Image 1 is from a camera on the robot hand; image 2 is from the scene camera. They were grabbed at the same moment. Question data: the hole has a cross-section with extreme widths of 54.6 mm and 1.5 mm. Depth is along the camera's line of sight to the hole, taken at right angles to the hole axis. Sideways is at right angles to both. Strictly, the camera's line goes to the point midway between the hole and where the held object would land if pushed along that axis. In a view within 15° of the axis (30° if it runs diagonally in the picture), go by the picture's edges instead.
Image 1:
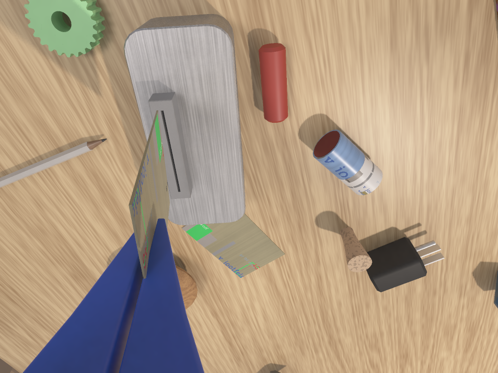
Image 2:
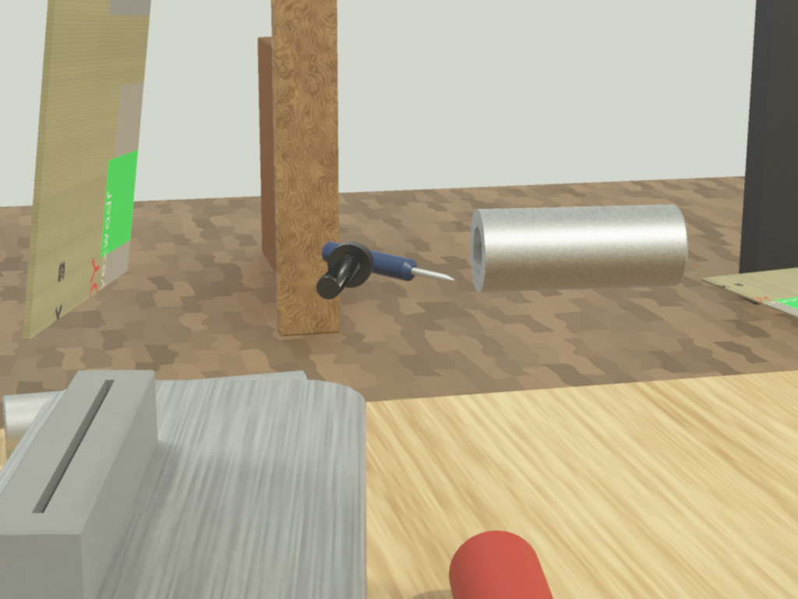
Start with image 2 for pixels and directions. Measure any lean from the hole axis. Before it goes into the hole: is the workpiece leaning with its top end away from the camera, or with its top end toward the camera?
away
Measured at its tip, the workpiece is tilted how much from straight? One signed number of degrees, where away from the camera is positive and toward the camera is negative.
-2°
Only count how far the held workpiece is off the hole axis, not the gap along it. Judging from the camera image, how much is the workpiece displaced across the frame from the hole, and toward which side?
1.5 mm toward the right
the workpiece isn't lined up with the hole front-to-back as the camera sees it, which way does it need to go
forward, toward the camera
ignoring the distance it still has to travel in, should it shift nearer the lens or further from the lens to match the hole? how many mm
nearer the lens, 6.8 mm
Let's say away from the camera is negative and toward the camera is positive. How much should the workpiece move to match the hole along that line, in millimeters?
+6.8 mm
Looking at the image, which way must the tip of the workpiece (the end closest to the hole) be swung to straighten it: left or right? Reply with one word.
right
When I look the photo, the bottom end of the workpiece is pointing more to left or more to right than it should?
left
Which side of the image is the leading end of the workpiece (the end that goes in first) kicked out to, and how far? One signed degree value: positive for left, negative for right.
7°
